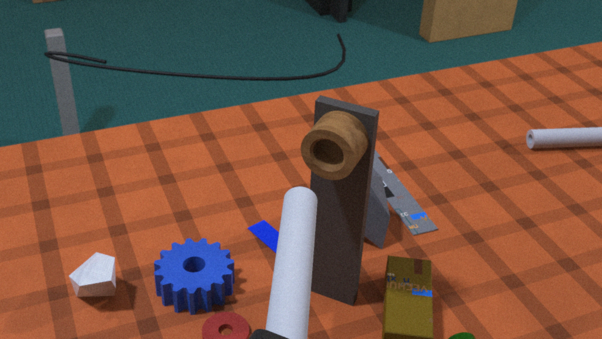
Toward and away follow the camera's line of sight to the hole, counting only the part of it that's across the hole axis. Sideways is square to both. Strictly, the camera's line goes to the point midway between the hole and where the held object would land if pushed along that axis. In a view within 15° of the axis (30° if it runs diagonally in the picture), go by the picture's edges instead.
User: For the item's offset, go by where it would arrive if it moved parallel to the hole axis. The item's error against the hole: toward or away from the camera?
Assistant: Toward
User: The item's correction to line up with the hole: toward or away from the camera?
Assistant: Away
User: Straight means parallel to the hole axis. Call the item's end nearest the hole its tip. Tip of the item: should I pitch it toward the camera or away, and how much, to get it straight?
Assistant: Toward, 11.2°
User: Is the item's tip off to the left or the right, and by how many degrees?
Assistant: The left, 17.8°
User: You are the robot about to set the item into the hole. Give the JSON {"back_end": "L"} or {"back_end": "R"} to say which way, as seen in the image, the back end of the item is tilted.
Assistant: {"back_end": "R"}
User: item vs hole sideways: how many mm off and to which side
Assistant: 3.3 mm, right
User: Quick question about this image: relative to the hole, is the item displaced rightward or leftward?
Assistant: It's displaced rightward.
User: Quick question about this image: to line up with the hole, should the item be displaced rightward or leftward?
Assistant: It should be displaced leftward.
